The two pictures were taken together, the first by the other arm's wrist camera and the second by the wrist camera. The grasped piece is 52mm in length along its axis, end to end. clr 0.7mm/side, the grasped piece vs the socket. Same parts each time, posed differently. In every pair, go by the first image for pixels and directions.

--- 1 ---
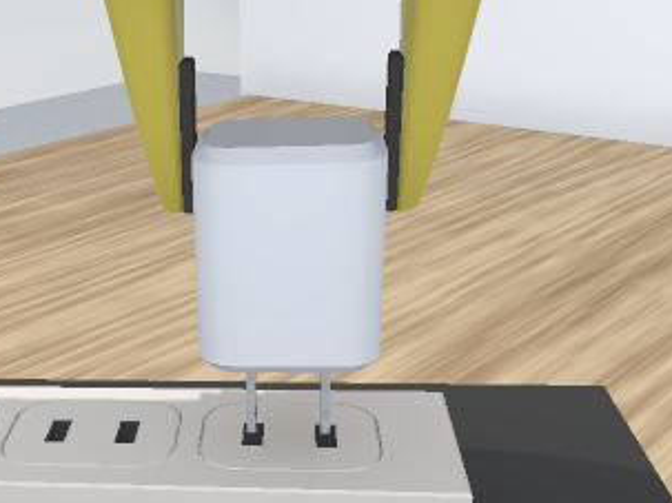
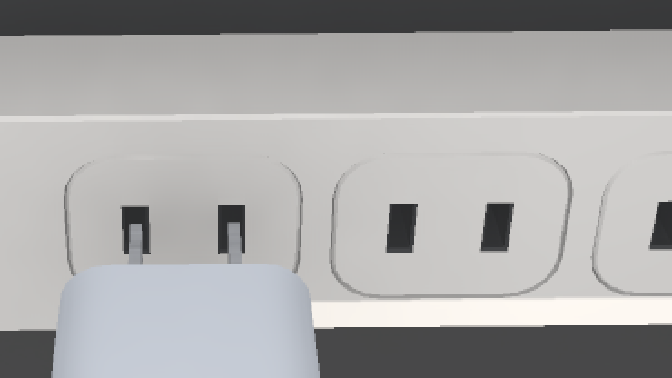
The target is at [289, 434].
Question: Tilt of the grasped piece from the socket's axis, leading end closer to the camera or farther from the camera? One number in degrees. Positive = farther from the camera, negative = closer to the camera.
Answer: 0.2
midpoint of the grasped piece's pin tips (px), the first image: [288, 426]

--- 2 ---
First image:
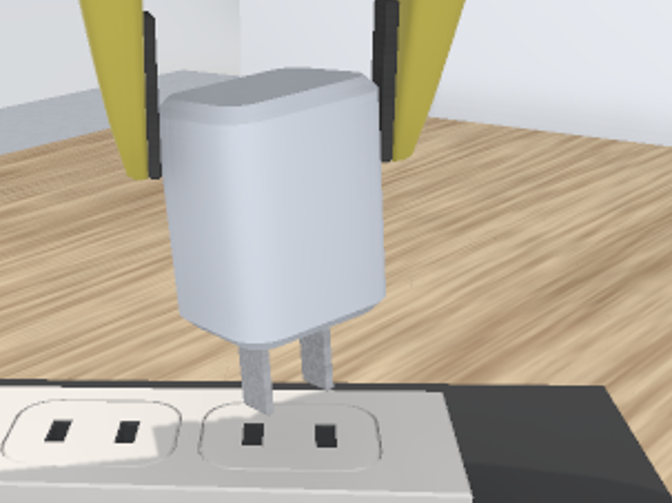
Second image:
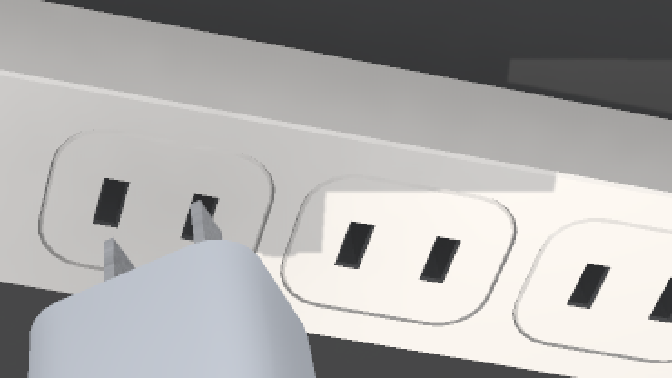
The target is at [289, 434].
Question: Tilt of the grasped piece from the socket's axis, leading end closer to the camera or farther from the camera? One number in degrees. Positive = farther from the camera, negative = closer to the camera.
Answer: 0.0
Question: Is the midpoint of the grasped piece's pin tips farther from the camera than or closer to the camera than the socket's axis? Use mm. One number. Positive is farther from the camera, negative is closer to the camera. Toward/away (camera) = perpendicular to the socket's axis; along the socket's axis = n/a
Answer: -5
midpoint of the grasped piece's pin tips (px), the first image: [288, 397]

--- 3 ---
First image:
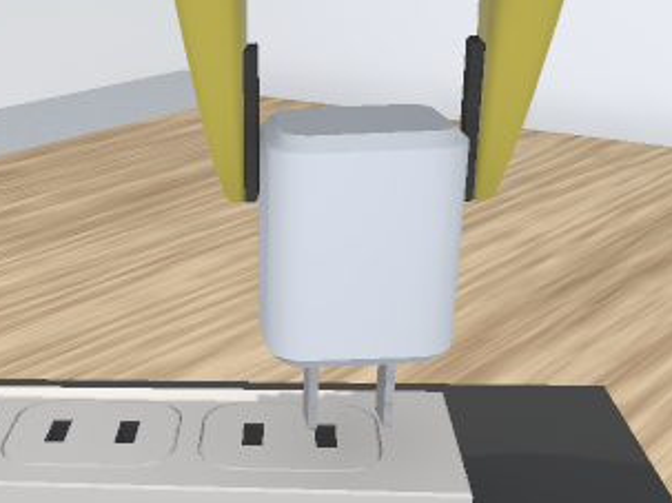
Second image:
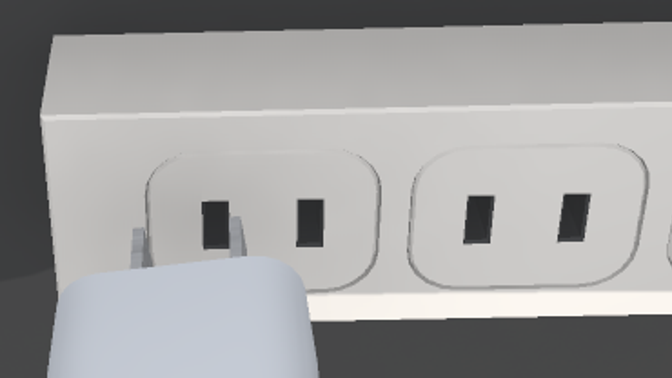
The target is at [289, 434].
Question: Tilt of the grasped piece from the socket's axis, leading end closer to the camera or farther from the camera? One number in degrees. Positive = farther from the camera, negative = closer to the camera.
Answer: 0.1
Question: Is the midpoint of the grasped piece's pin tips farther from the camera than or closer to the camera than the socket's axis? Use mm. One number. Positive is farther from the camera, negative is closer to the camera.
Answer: -1
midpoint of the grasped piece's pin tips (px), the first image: [346, 420]

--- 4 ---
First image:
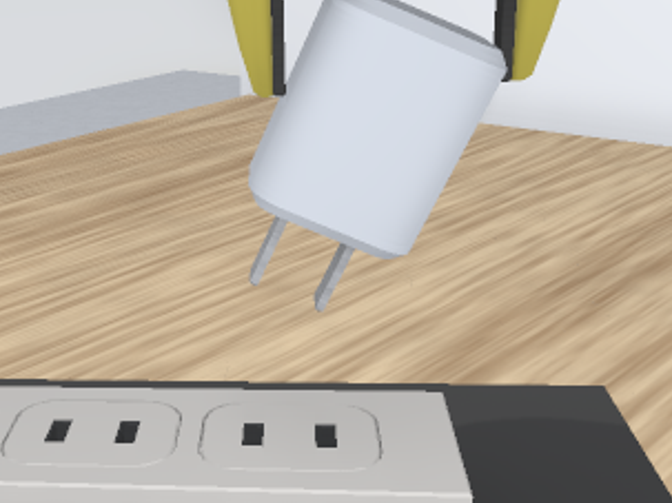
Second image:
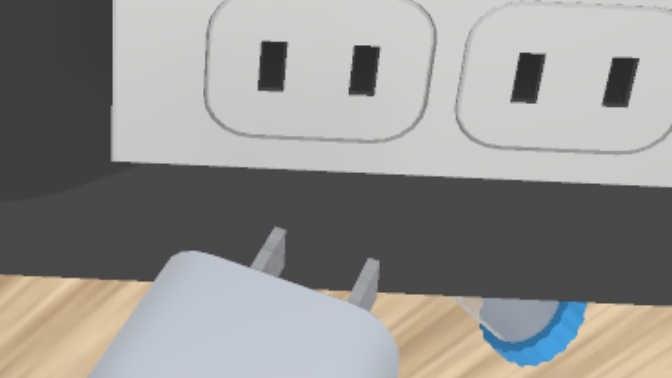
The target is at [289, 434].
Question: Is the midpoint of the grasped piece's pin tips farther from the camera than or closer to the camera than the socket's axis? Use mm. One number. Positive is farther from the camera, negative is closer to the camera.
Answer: 15
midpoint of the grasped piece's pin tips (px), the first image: [285, 292]

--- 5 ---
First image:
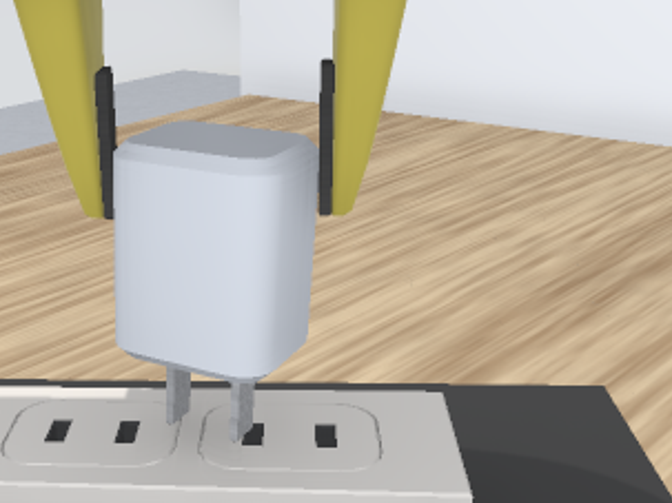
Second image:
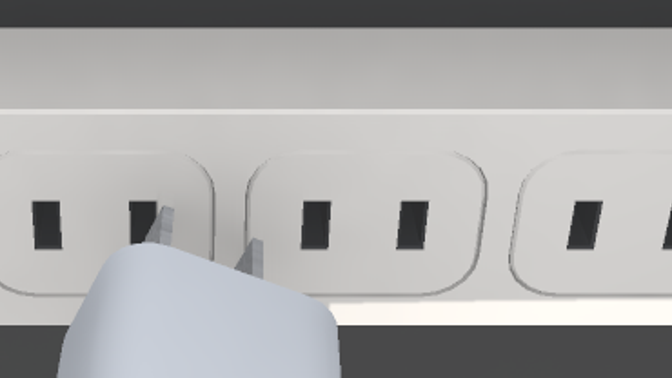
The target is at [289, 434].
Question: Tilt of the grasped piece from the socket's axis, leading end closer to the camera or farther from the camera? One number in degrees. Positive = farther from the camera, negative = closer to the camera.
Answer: 0.0
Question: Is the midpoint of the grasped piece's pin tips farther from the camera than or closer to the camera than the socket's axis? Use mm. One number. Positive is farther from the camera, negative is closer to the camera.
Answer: 2
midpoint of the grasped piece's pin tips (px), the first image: [208, 426]

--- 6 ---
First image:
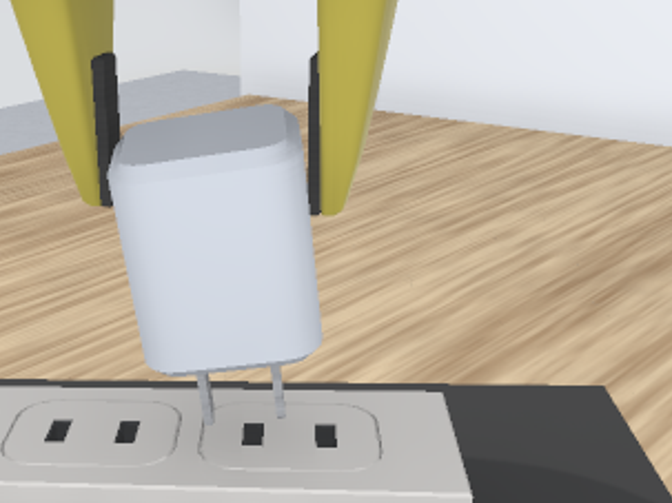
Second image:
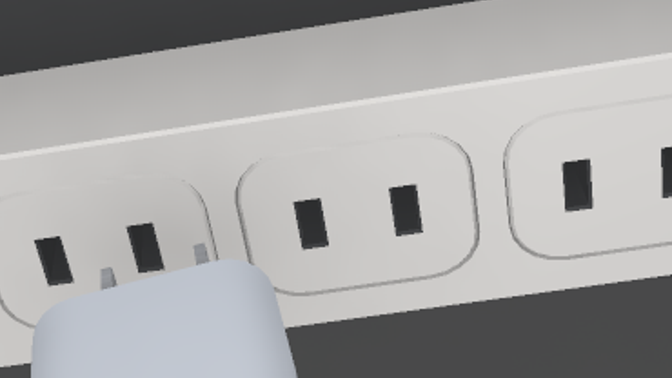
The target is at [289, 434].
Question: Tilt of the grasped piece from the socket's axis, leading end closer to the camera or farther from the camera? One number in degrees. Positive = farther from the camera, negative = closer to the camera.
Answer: 6.7
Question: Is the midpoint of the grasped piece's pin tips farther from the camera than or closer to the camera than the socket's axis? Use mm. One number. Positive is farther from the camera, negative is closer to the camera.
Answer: 2
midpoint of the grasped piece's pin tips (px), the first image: [245, 413]
